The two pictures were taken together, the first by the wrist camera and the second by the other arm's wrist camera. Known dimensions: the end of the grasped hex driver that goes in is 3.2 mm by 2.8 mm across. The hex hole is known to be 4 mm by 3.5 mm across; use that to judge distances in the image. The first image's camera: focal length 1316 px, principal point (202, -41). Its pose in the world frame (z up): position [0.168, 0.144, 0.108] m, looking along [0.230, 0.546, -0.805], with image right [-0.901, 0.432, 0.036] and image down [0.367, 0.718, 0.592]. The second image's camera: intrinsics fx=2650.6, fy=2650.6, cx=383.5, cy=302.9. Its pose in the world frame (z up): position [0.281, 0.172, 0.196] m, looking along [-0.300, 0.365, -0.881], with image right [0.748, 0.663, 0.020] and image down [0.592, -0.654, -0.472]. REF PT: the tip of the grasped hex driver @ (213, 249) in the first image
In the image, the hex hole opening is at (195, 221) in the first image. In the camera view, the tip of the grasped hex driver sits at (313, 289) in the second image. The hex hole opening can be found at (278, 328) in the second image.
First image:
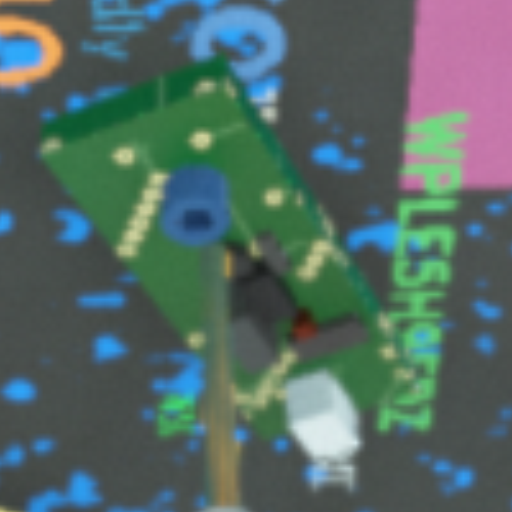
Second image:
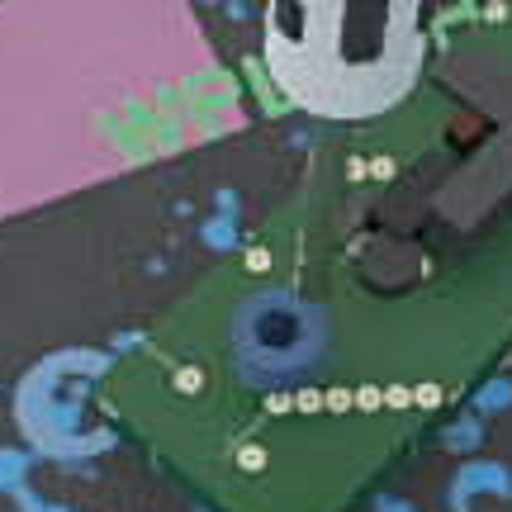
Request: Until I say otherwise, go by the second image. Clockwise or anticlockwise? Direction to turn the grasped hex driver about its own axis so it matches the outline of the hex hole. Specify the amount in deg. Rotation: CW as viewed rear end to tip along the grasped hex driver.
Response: Can't tell exactly from this view: somewhere between 9 deg anticlockwise and 41 deg anticlockwise. I'd look again from closer, or from another side.
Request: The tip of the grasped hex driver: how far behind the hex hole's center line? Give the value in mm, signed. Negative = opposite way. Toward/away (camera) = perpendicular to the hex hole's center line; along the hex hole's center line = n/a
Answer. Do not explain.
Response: 3.1
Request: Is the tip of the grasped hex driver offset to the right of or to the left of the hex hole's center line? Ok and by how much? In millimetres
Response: right, 2.8 mm
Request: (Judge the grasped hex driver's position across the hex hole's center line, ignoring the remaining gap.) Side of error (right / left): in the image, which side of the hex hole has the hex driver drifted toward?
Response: Right
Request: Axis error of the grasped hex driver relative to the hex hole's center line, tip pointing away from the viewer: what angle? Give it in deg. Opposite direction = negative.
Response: -1
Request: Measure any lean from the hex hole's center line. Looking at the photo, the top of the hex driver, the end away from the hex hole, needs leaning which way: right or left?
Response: left
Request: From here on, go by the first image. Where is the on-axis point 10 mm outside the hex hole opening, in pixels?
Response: (199, 295)
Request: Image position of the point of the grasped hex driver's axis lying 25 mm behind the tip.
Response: (221, 462)
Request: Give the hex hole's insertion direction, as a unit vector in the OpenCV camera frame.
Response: [-0.04, -0.59, 0.81]
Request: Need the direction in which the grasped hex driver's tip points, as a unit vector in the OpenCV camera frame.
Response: [-0.02, -0.64, 0.77]
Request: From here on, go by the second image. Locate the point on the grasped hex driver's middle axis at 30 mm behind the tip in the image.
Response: (339, 81)
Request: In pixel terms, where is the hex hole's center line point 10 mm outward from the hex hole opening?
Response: (276, 267)
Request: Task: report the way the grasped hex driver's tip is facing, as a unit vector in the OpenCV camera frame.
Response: [-0.08, 0.48, 0.87]
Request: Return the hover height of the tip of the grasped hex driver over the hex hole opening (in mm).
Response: 0.7 mm
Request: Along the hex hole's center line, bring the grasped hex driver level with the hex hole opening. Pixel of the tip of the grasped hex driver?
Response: (313, 293)
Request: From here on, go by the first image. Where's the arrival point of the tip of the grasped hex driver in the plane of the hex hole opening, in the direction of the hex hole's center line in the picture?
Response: (213, 244)
